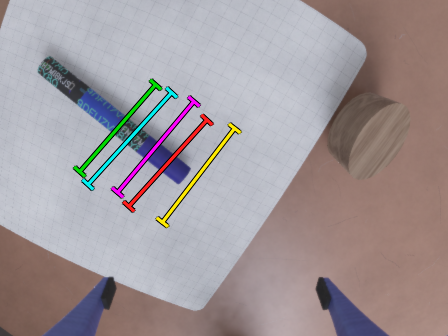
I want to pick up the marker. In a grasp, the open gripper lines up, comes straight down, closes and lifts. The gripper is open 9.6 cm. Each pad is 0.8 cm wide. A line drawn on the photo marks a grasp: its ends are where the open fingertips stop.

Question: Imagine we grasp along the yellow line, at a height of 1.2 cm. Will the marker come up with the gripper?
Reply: No.
